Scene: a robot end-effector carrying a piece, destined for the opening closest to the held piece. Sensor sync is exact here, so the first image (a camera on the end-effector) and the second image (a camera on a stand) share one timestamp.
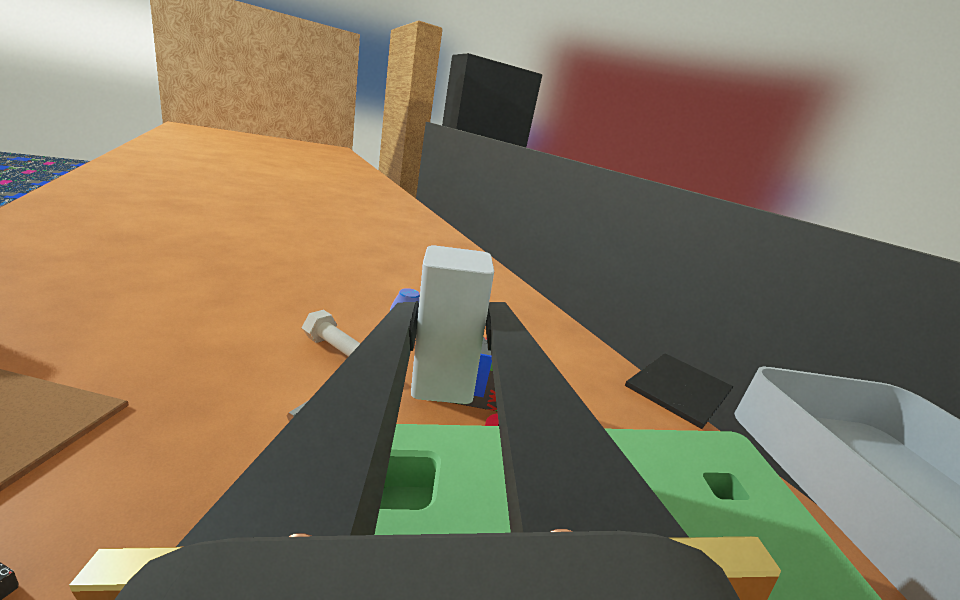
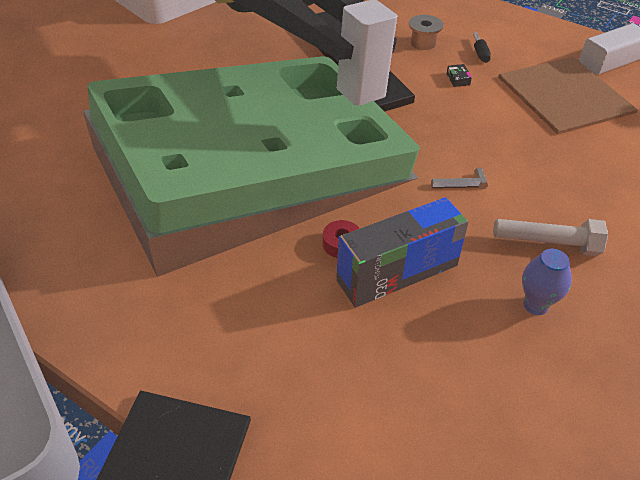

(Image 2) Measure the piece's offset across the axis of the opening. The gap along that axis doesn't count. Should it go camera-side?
No.
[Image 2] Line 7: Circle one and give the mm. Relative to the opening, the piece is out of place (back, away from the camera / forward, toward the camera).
Forward, toward the camera, 20.0 mm
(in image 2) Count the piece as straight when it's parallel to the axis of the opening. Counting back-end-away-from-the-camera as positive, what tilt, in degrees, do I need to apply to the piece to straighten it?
4.5 degrees
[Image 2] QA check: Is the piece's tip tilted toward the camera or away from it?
The tip is tilted 4.5° away from the camera.
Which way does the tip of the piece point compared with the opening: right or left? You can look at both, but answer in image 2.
Right
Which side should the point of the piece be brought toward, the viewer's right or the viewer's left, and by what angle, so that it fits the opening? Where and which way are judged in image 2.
The viewer's left, 5.8°
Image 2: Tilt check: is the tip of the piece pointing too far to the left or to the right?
right
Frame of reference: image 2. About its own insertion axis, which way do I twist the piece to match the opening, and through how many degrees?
Clockwise, through 2.8 degrees.
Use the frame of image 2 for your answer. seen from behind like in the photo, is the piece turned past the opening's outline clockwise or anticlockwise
anticlockwise
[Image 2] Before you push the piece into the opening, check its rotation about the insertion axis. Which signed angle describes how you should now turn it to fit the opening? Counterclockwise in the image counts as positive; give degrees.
-2.8°
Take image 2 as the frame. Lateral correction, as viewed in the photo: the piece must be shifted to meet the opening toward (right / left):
Right
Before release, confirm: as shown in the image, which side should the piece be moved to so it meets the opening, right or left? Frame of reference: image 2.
Right
